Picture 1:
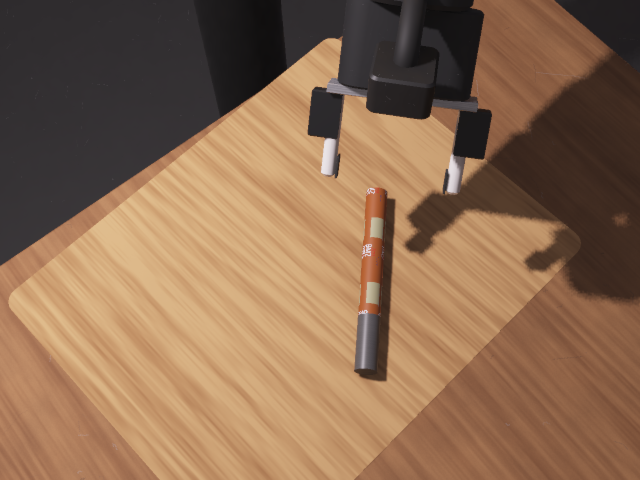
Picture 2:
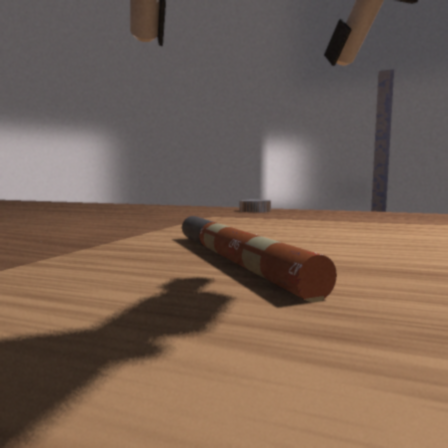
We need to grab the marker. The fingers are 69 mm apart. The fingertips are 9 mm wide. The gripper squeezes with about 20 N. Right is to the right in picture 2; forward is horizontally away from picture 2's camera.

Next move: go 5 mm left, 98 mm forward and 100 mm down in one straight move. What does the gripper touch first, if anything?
The table
